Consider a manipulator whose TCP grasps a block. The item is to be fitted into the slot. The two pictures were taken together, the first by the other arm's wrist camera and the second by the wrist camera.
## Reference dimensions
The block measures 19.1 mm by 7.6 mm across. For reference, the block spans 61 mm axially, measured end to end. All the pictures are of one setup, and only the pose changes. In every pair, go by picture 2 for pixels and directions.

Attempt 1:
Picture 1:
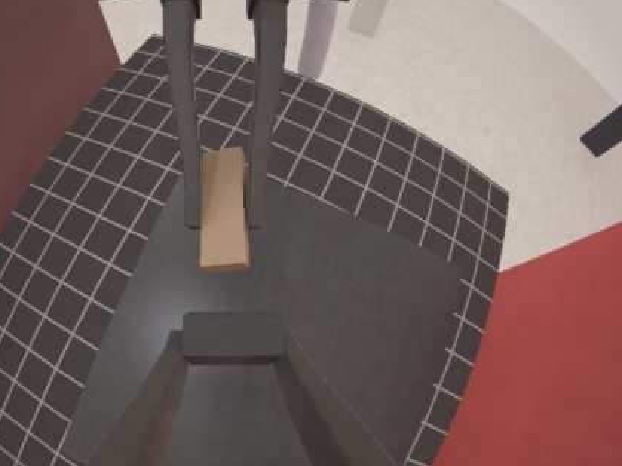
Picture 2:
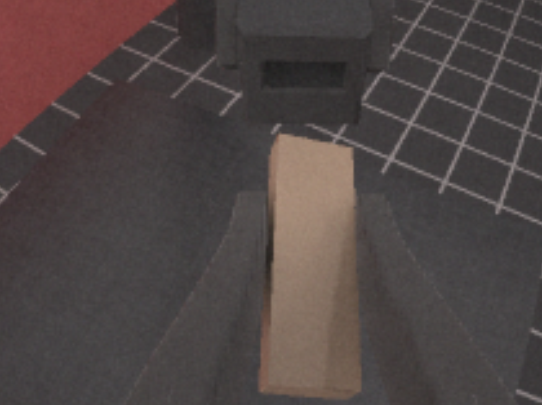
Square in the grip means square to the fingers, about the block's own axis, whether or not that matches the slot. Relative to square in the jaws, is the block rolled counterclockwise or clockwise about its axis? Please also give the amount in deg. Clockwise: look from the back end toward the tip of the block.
15.5° clockwise
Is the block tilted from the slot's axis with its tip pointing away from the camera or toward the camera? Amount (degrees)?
0.0°
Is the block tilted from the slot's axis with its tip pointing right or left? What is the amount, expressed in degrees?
0.0°
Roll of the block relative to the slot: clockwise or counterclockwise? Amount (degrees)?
15.5° clockwise
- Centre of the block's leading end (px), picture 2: [311, 148]
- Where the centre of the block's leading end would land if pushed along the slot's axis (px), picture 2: [311, 81]
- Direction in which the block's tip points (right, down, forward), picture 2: [0.02, -0.78, 0.62]

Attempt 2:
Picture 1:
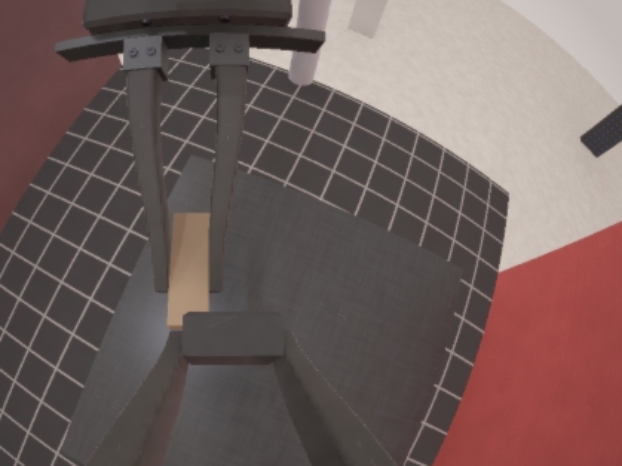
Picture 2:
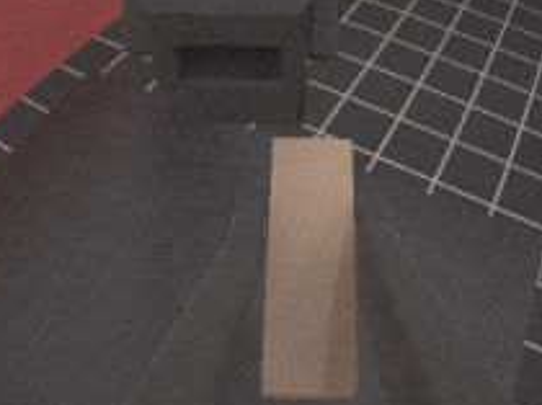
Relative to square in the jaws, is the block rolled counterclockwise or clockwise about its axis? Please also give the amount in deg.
0.0°
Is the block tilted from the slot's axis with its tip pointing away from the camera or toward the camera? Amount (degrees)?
3.0° toward
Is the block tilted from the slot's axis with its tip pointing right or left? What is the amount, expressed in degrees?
0.0°
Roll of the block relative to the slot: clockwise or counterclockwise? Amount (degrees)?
0.0°
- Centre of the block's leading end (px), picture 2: [311, 146]
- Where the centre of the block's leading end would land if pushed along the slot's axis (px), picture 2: [311, 139]
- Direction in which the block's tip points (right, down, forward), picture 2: [0.02, -0.82, 0.57]

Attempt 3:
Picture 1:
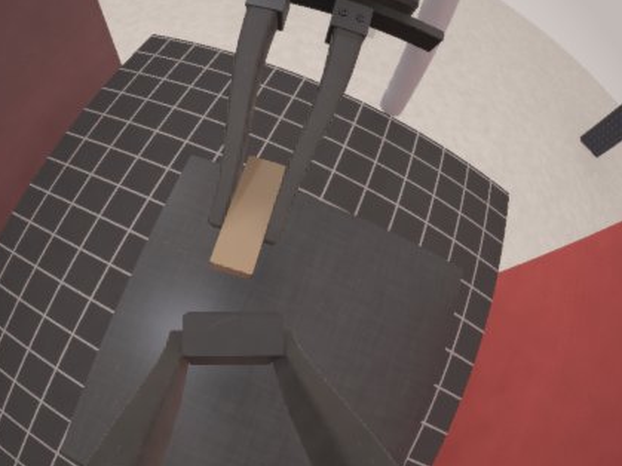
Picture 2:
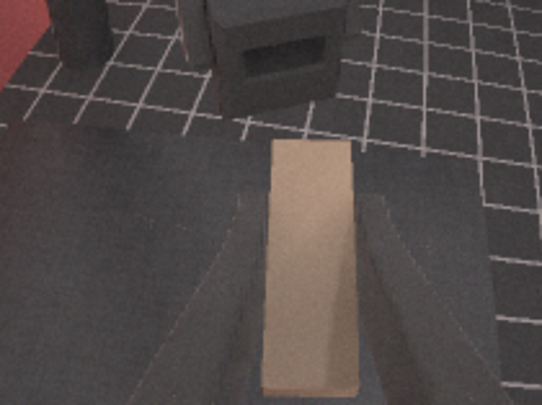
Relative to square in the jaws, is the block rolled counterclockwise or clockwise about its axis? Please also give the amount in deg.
0.0°
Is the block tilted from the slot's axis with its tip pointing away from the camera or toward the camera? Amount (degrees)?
6.2° away
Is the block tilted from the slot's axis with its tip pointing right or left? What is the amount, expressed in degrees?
17.4° right
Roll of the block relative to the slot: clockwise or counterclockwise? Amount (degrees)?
0.7° counterclockwise
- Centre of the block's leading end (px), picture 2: [311, 148]
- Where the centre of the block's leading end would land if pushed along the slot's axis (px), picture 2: [283, 80]
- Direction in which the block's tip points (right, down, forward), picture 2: [0.02, -0.78, 0.62]

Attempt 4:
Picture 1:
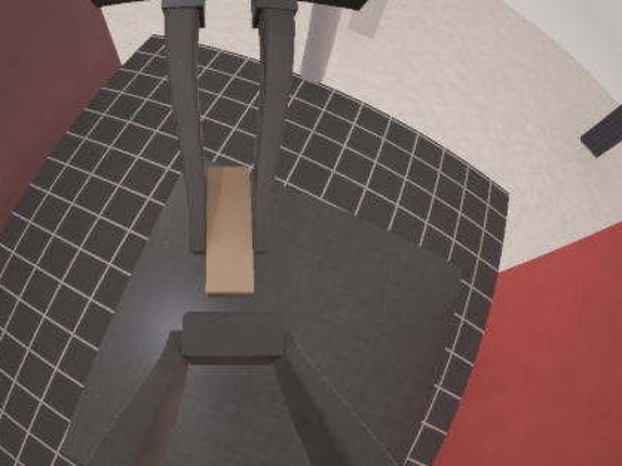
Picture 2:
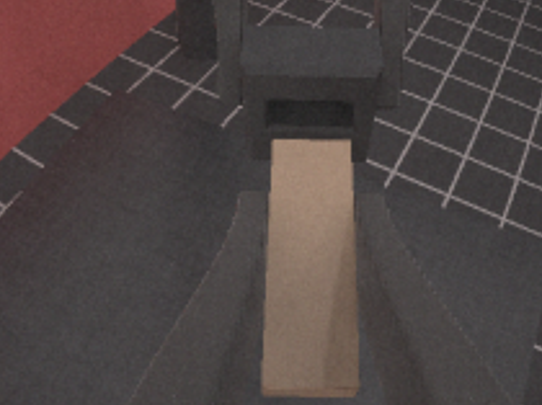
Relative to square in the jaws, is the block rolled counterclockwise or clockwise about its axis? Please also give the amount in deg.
0.0°
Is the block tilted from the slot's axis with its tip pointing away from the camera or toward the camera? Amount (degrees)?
0.0°
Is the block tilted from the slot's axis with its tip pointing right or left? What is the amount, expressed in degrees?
0.0°
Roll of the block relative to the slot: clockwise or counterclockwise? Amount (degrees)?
0.0°
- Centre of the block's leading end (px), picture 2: [311, 148]
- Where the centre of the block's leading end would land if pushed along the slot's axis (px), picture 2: [311, 116]
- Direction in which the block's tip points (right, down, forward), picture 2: [0.02, -0.78, 0.62]

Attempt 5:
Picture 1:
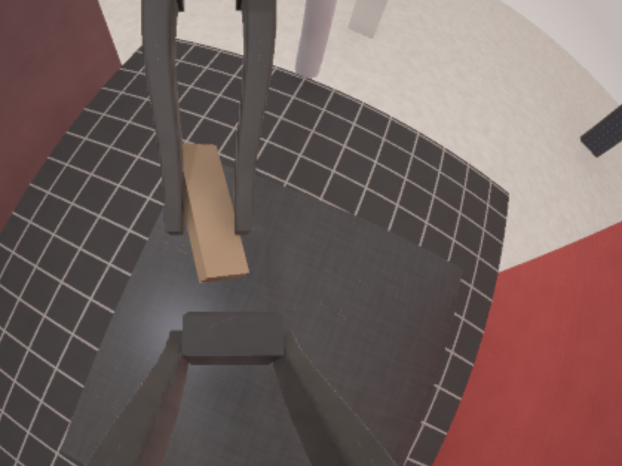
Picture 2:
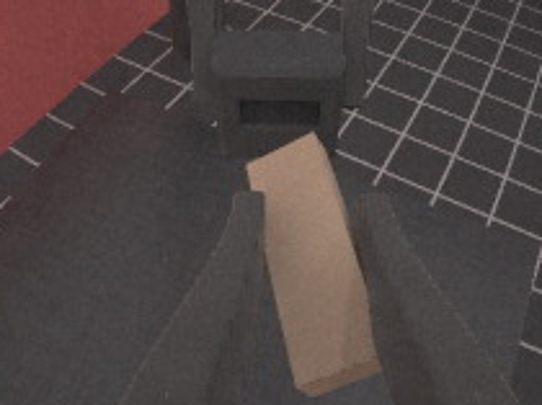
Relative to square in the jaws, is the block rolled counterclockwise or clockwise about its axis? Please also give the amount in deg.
26.7° counterclockwise
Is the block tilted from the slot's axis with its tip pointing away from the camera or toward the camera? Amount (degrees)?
9.2° away
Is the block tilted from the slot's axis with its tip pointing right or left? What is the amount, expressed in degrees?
12.6° left
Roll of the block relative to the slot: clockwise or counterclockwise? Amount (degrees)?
25.7° counterclockwise
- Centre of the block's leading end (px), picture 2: [285, 156]
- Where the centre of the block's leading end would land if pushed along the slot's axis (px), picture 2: [287, 107]
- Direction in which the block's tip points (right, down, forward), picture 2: [-0.21, -0.67, 0.71]
